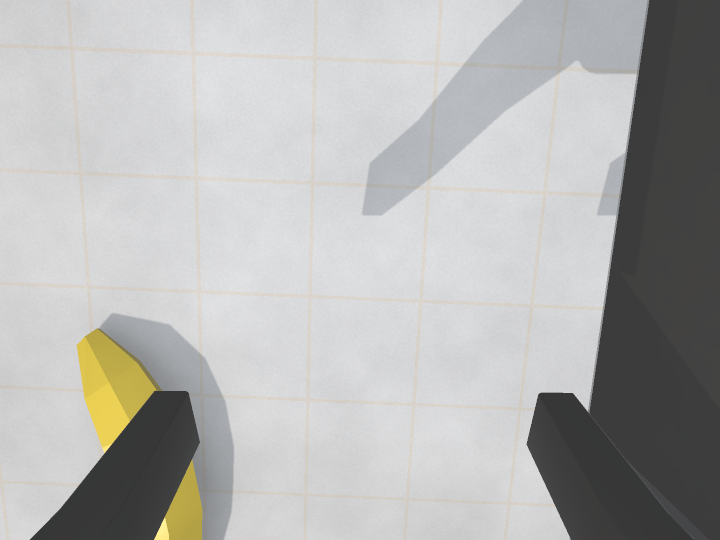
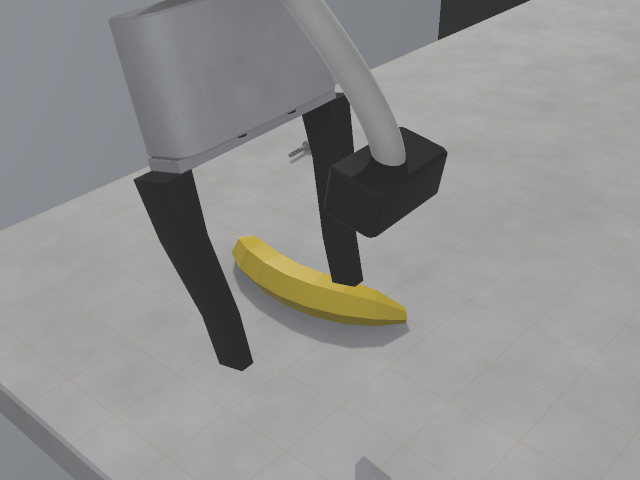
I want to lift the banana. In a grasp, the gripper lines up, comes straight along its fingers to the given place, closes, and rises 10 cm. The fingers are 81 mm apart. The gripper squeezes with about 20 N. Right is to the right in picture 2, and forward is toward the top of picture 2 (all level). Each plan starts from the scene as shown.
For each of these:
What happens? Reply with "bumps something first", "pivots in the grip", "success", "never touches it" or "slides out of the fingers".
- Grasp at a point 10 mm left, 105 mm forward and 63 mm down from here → success
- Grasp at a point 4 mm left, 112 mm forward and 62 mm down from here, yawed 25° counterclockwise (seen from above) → success
